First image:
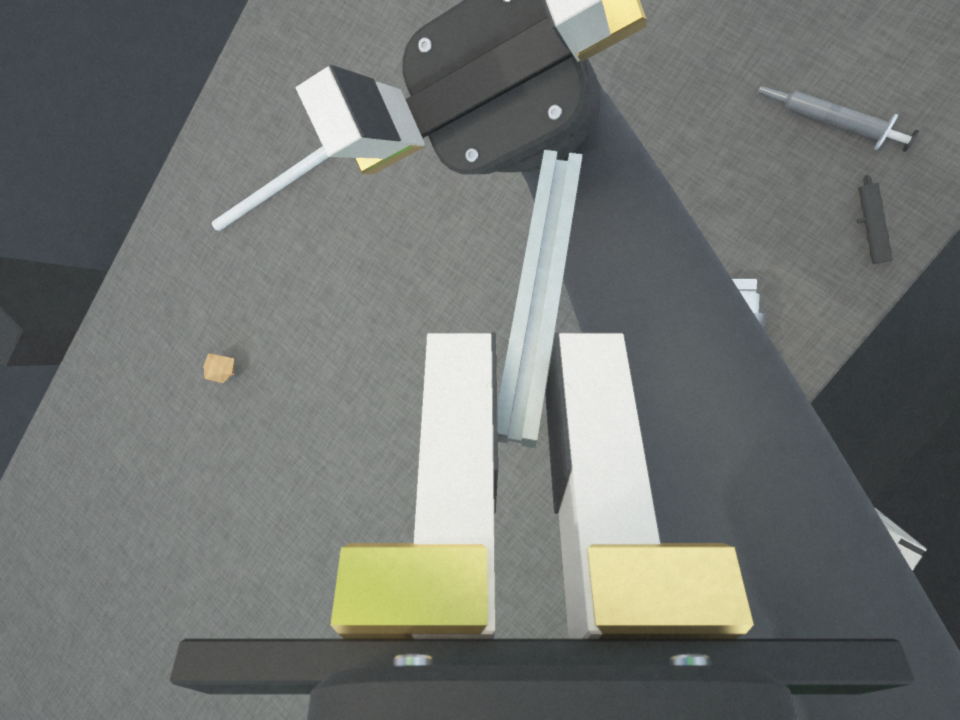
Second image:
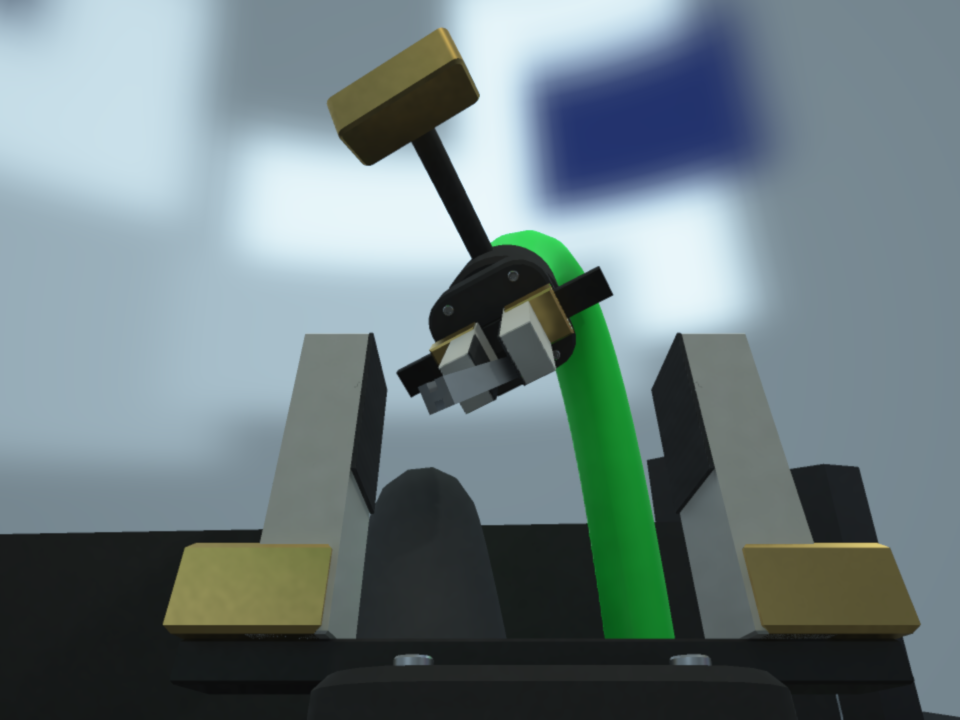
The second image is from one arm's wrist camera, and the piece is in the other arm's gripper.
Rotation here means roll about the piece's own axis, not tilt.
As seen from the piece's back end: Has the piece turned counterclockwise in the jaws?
Yes
